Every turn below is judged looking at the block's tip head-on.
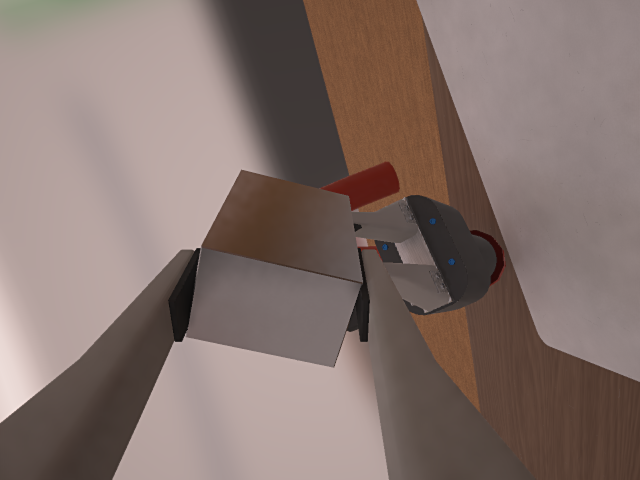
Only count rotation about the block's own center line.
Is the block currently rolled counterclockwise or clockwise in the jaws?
counterclockwise
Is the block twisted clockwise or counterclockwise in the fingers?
counterclockwise
